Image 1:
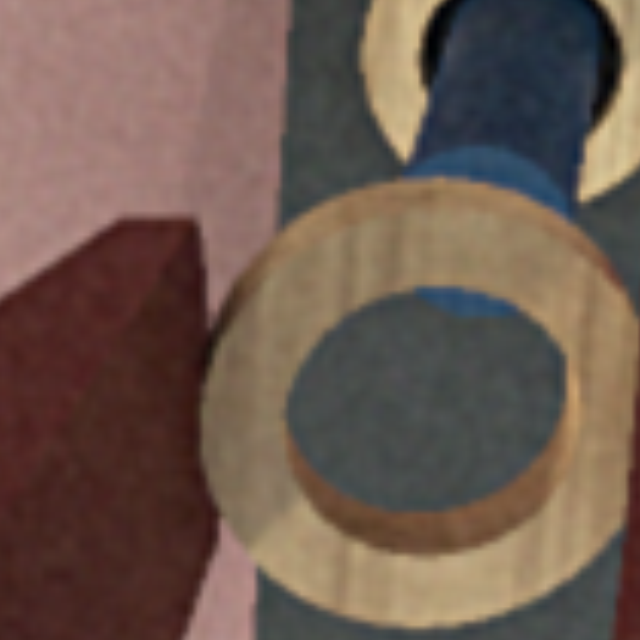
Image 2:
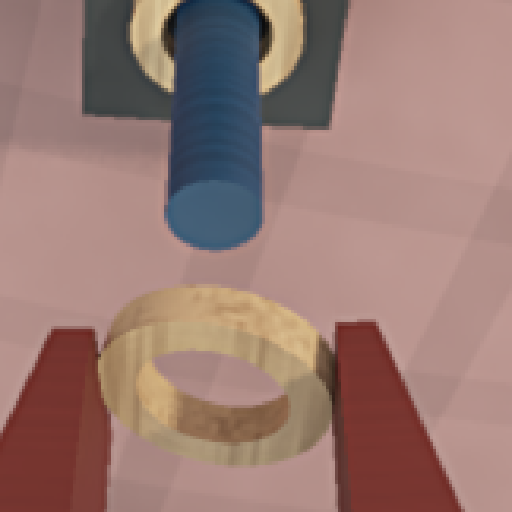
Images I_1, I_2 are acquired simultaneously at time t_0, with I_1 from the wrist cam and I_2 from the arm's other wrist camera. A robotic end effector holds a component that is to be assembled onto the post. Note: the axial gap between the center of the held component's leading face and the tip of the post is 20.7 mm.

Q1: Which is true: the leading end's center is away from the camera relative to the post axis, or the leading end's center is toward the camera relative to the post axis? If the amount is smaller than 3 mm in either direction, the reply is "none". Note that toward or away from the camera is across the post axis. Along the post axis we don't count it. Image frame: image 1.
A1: none

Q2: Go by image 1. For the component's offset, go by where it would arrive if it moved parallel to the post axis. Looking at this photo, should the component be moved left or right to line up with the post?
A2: It should be moved right.

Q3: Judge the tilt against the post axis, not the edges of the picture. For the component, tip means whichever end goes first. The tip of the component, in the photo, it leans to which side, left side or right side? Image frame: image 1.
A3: left

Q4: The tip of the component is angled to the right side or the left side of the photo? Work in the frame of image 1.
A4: It is angled to the left side.
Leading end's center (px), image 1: (426, 384)
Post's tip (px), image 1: (480, 233)
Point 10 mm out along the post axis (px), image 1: (464, 298)
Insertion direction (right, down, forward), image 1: [0.00, -0.33, 0.95]
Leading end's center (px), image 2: (222, 360)
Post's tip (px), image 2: (214, 216)
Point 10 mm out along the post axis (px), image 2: (213, 283)
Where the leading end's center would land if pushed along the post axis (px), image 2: (223, 214)
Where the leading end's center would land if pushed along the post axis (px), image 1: (463, 237)
